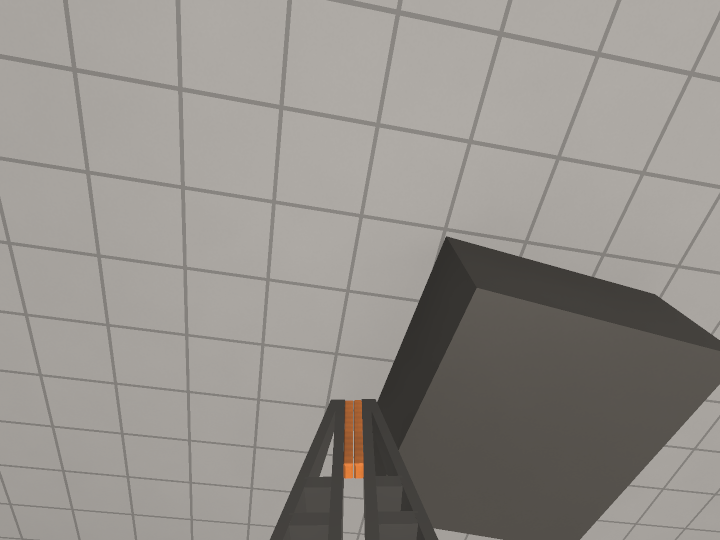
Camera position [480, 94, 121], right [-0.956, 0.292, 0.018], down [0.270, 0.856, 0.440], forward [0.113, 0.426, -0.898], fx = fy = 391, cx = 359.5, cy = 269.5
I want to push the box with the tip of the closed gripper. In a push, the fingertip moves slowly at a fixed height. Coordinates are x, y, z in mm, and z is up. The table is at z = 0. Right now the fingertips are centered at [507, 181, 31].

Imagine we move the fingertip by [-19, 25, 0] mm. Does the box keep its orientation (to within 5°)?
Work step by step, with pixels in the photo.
The push goes from [353, 406] to [431, 446].
In the photo, it goes mostly right.
The center of mass is at [512, 404]. Projected to the push's height, it's at [527, 435].
The push's line passes below the center of mass.
Pushing right, below the center of mass, turns it counterclockwise.
Answer: No

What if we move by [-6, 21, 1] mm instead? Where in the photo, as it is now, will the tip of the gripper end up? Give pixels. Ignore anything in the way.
[390, 449]

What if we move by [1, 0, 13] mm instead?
[348, 443]
